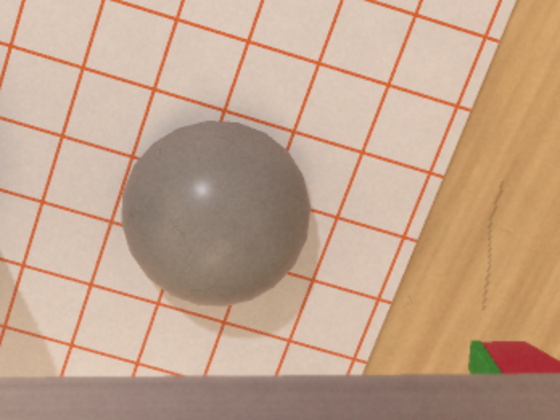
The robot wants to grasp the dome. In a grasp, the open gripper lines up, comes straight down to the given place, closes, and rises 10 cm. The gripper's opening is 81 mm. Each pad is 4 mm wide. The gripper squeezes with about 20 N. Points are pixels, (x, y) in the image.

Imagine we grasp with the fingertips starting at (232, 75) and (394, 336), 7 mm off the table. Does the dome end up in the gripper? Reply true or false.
false
